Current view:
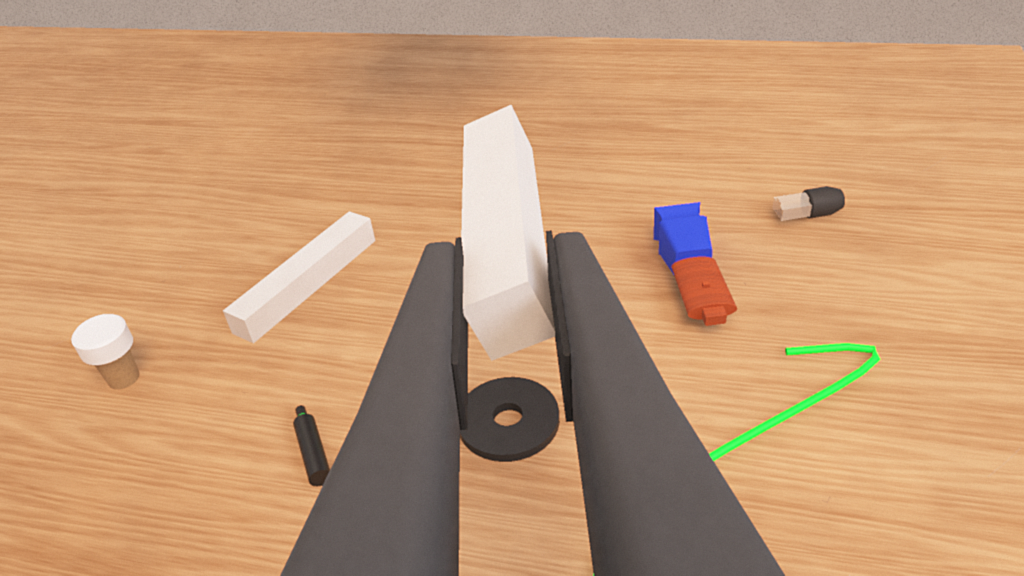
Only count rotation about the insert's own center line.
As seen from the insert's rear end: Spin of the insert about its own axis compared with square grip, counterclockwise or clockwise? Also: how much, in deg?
20.6° counterclockwise
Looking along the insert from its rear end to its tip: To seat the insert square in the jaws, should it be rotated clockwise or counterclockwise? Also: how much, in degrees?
20.6° clockwise
